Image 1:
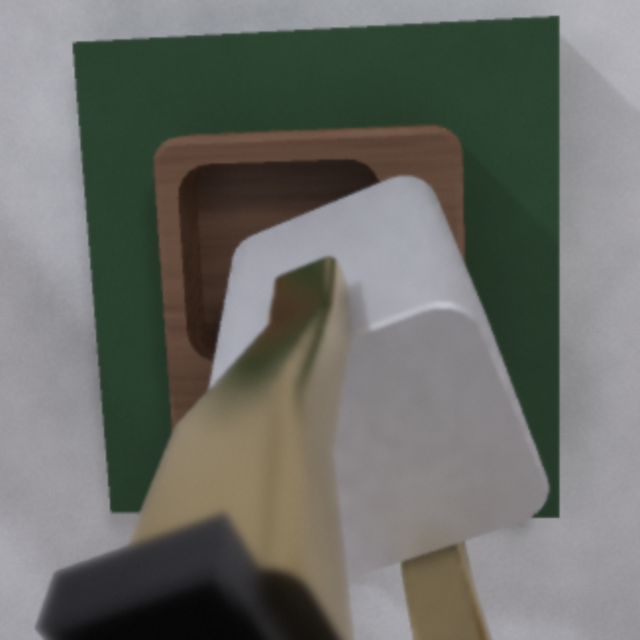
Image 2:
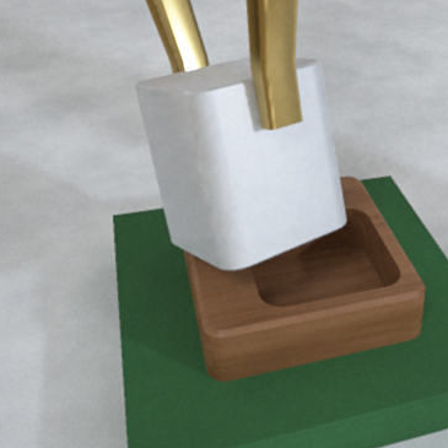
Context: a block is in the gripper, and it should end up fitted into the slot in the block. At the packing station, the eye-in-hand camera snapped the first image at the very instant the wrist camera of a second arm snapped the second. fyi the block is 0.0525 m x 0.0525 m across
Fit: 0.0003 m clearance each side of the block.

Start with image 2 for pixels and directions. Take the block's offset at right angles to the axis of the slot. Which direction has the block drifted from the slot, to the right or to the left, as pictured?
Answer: It has drifted to the left.
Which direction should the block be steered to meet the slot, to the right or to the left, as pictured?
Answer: It should be steered to the right.
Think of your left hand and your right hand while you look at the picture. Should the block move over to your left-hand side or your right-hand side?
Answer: It should move over to the right-hand side.
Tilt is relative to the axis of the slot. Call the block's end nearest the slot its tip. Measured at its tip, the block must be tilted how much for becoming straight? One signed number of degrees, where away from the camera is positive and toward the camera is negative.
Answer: +15°
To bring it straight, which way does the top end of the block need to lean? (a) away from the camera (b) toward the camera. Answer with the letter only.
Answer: b
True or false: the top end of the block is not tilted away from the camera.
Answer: False
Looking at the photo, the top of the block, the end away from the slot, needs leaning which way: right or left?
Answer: right
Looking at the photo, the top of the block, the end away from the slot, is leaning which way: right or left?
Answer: left
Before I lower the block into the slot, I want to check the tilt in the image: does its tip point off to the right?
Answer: Yes
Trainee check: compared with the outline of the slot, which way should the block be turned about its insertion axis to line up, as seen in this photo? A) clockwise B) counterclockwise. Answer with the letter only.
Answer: A
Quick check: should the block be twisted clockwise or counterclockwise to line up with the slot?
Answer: clockwise
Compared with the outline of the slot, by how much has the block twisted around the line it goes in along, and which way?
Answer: Anticlockwise, 21°.
